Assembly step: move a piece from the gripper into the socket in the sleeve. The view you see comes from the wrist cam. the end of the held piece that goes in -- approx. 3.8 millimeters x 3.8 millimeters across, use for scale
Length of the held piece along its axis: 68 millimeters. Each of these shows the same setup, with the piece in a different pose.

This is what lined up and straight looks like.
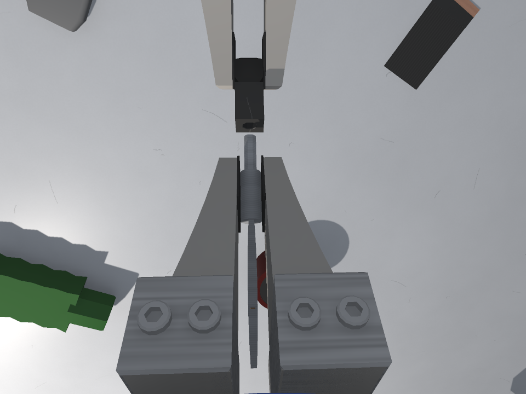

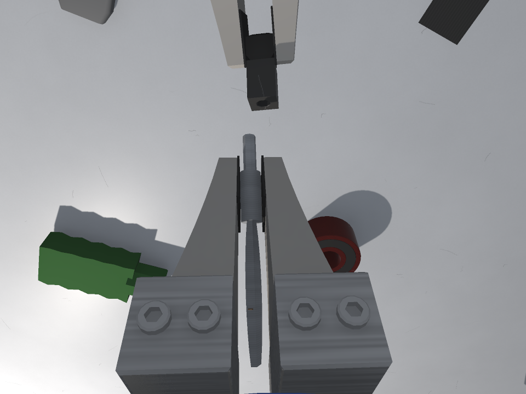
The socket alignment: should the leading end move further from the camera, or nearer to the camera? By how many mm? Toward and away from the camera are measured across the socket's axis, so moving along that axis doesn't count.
0.4 mm nearer
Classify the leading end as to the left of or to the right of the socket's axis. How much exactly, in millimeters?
5.0 mm left
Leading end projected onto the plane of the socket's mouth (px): [248, 104]

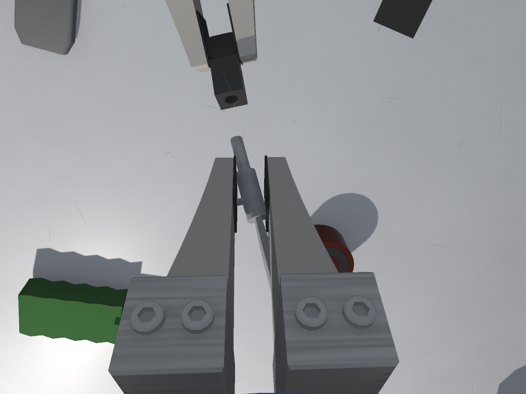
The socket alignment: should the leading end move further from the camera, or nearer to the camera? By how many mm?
3.7 mm nearer
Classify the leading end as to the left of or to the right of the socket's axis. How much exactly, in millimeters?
0.7 mm left
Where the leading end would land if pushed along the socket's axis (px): [230, 106]

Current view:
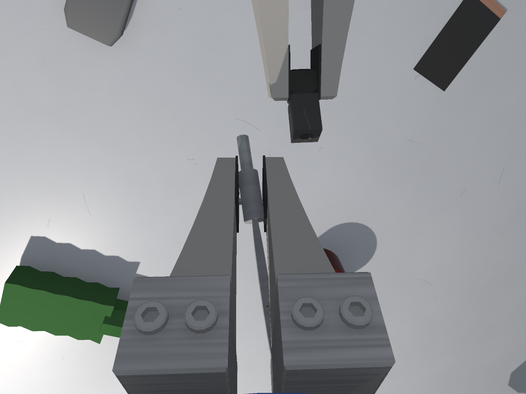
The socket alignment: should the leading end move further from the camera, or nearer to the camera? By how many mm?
4.1 mm further
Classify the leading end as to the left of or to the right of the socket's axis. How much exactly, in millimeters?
20.6 mm left
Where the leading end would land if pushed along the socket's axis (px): [242, 136]

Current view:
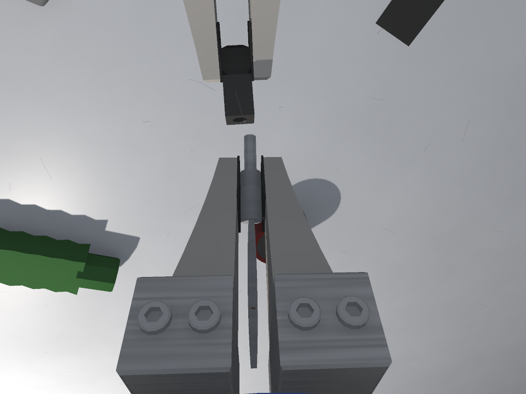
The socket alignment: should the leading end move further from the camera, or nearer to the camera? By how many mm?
0.1 mm further
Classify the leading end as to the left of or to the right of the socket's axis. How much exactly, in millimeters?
2.7 mm right
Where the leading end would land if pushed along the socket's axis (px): [248, 119]

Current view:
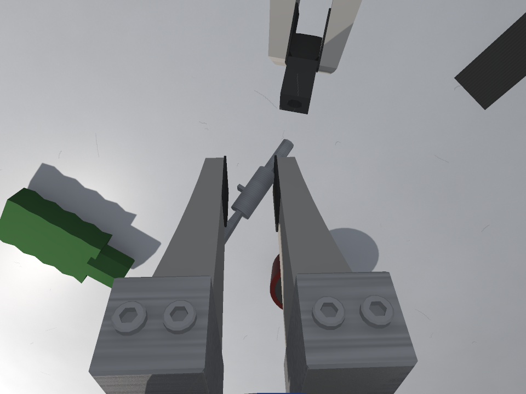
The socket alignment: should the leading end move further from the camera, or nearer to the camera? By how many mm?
8.3 mm nearer
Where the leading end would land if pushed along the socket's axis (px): [293, 118]
